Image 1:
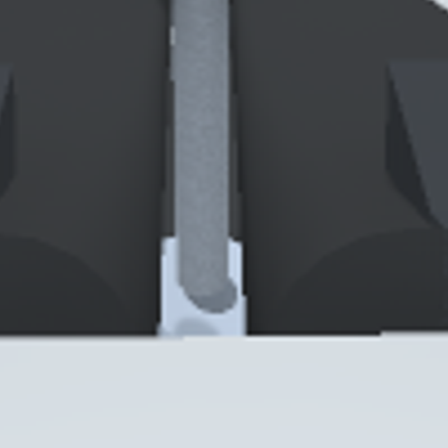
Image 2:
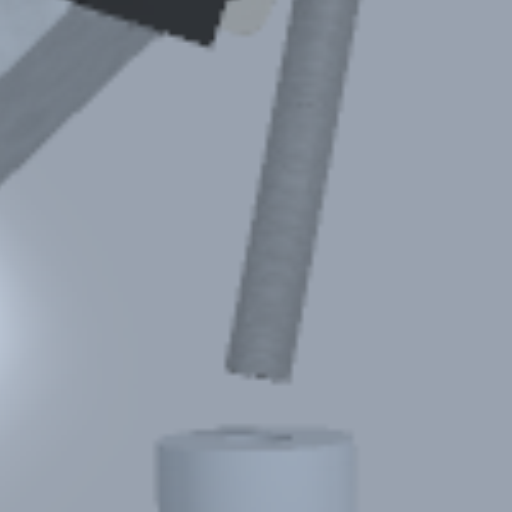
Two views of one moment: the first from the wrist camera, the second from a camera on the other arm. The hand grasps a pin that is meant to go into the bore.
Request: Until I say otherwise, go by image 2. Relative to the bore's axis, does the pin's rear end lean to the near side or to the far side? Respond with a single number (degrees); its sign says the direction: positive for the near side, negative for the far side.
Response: -7
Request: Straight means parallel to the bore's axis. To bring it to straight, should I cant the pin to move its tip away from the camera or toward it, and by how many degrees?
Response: Tip away from the camera, 7°
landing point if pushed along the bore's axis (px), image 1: [191, 306]
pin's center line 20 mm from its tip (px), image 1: [201, 124]
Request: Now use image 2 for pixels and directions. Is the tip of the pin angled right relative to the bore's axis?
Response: no
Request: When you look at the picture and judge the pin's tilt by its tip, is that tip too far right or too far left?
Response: The tip is too far left.
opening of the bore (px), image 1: [210, 290]
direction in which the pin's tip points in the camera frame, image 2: [-0.18, 0.98, -0.04]
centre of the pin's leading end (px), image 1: [201, 276]
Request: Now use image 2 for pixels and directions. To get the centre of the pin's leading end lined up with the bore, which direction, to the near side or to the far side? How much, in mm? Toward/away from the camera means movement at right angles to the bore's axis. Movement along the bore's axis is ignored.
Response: 3.2 mm to the near side
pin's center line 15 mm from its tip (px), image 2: [291, 189]
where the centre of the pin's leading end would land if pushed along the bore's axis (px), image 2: [258, 433]
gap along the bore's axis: 4.5 mm
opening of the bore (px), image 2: [254, 438]
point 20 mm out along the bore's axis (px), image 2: [247, 177]
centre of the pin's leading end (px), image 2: [256, 376]
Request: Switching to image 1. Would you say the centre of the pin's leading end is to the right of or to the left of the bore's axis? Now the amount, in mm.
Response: 1.3 mm left
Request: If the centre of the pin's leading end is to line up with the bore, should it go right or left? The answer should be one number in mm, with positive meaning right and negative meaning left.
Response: 1.3
